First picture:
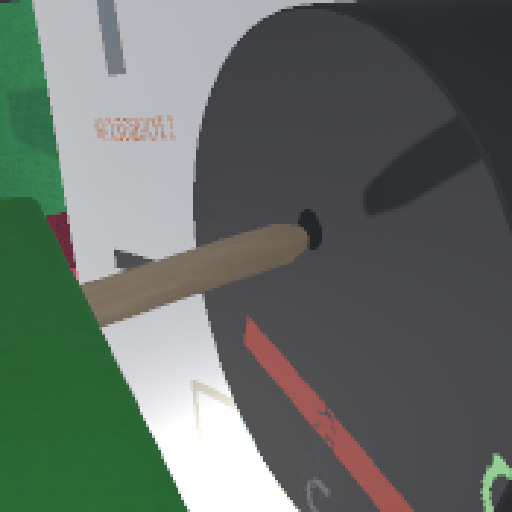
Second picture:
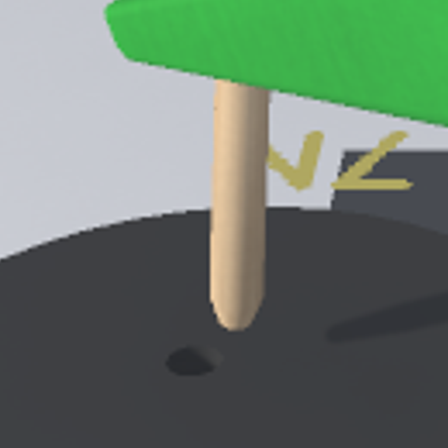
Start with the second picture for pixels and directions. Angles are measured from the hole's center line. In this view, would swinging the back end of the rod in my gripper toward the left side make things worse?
No
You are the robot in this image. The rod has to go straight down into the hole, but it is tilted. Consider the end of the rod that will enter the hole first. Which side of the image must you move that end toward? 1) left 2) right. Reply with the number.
2
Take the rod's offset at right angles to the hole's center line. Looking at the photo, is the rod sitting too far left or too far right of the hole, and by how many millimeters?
Too far right, 3.7 mm
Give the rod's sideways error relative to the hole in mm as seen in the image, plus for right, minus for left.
+3.7 mm
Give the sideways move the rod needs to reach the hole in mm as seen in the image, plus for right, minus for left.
-3.7 mm
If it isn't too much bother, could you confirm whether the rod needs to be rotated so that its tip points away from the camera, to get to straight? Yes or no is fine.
No
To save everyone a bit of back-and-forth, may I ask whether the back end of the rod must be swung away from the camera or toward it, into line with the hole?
Away
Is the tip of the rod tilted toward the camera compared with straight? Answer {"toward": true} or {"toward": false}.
{"toward": false}
